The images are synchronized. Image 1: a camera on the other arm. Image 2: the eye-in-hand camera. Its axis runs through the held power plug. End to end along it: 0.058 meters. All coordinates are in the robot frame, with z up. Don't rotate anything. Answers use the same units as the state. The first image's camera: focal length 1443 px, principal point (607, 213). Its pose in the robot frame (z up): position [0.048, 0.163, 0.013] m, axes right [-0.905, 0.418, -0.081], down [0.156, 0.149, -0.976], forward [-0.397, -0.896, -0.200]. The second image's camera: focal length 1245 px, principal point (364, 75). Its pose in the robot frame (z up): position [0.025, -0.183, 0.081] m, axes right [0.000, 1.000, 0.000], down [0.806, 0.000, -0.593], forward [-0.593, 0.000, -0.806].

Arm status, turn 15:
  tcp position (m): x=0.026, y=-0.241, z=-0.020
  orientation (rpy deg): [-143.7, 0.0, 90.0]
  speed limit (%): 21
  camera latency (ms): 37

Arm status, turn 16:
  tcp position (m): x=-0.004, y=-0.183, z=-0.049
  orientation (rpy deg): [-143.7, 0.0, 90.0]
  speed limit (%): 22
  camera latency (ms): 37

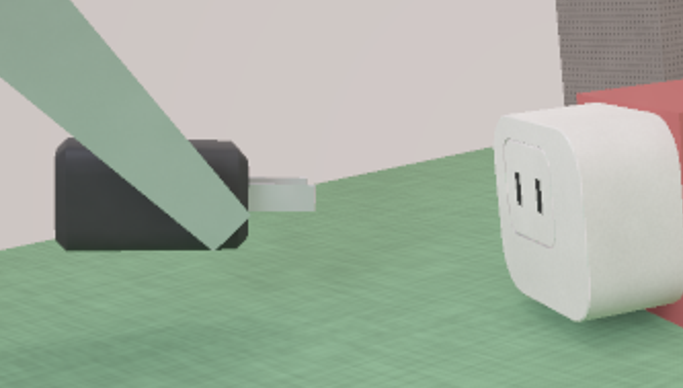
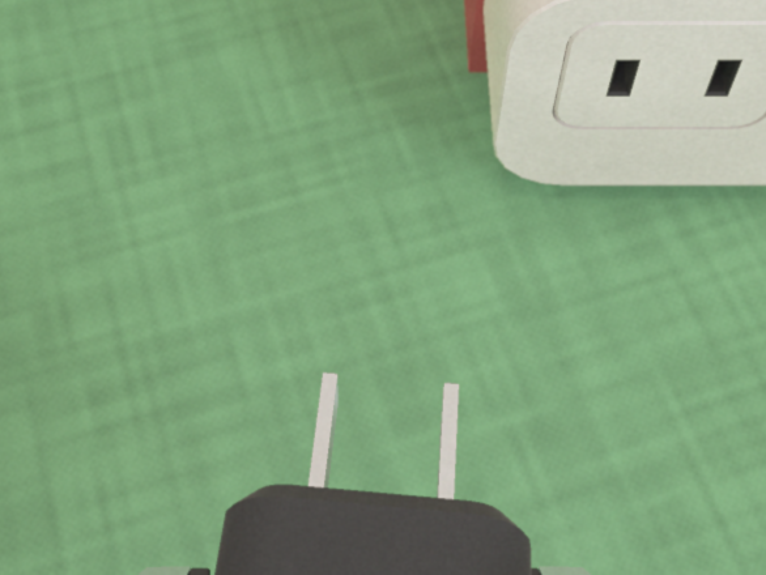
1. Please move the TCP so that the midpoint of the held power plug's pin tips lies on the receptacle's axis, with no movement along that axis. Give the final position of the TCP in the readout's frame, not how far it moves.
x=-0.004, y=-0.147, z=-0.050

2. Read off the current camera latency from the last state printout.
37 ms

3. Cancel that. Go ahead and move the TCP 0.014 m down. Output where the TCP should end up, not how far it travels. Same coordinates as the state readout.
x=-0.004, y=-0.183, z=-0.063

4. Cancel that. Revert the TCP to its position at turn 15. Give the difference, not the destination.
x=0.030, y=-0.058, z=0.029
